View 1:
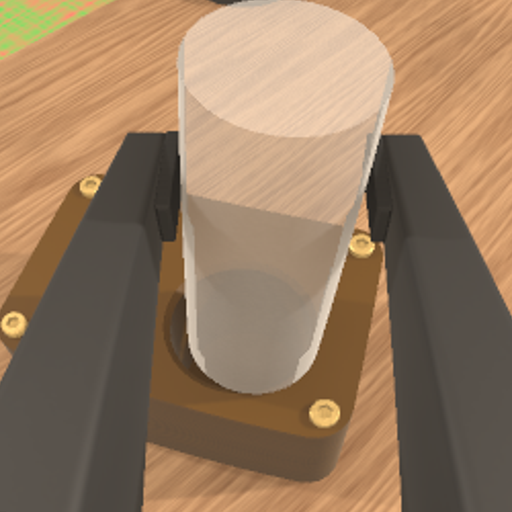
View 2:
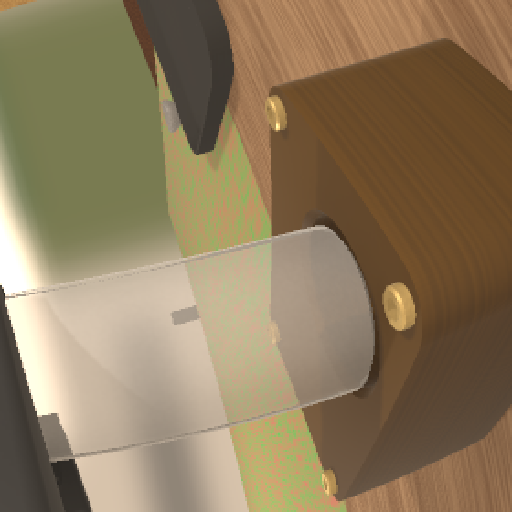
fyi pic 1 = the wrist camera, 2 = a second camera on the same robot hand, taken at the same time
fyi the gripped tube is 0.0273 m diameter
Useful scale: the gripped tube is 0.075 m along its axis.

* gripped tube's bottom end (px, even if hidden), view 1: (253, 336)
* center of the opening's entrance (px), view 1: (240, 323)
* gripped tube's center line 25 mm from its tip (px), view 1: (261, 274)
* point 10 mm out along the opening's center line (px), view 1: (238, 300)
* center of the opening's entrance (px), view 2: (336, 304)
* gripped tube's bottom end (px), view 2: (340, 307)
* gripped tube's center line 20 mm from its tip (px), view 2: (223, 338)
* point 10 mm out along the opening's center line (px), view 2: (282, 323)
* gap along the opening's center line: 1.1 mm
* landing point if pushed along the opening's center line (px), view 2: (345, 305)
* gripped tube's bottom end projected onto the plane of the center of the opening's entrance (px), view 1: (253, 339)

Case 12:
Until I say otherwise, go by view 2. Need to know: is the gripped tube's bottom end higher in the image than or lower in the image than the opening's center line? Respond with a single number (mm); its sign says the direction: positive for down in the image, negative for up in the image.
0.6

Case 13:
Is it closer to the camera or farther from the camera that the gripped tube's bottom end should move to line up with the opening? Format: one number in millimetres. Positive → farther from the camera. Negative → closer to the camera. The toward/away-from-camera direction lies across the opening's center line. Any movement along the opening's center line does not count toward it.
4.8

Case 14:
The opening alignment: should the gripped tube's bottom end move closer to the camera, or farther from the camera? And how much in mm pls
4.8 mm farther

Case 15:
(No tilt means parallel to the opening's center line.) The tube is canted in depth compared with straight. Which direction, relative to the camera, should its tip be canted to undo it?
Toward the camera

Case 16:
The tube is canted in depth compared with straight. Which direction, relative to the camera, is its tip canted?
Away from the camera
